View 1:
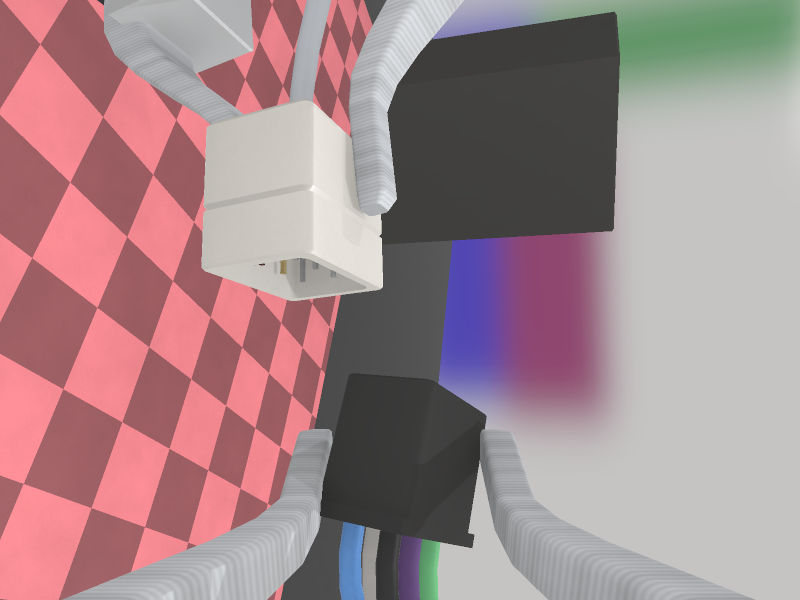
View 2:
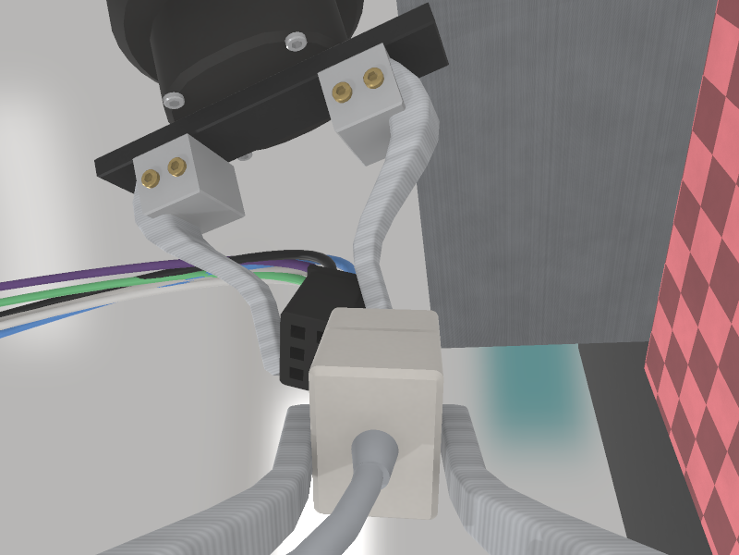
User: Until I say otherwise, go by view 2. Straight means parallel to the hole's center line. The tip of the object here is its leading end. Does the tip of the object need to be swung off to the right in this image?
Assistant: Yes.

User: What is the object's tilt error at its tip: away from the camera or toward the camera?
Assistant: The tip is off by 14° away from the camera.

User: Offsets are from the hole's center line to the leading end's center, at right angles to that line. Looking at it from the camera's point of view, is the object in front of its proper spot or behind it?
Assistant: behind

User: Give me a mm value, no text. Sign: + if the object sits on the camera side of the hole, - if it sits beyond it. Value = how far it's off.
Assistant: -11

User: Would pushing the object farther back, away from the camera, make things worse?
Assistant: Yes

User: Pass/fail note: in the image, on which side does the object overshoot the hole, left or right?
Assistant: Left

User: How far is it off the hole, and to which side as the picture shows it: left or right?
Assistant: 15 mm to the left
